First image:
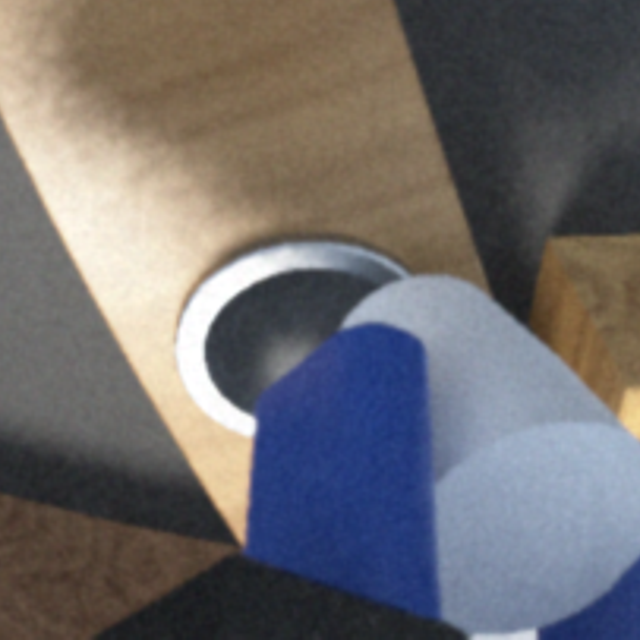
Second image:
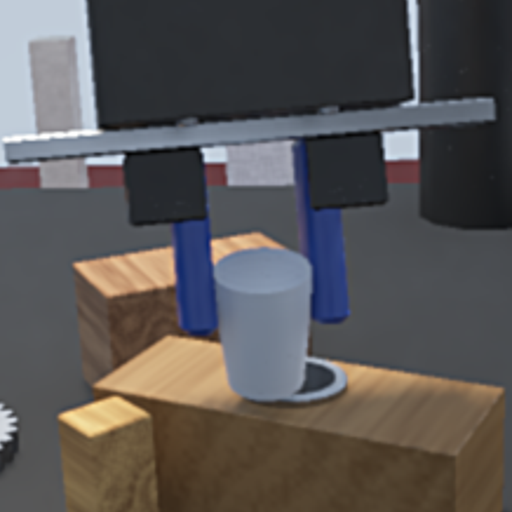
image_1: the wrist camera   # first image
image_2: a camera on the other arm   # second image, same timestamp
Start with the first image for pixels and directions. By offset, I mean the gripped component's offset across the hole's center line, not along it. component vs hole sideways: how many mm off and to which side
12 mm, right
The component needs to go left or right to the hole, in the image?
Left
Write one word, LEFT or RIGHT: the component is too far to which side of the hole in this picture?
RIGHT
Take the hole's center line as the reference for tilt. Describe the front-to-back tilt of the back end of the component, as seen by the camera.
Leaning toward the camera
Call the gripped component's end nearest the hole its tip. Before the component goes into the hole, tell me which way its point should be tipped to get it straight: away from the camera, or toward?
Toward
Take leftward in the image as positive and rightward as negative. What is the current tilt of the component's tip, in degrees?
8.1°
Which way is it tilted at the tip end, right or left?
left
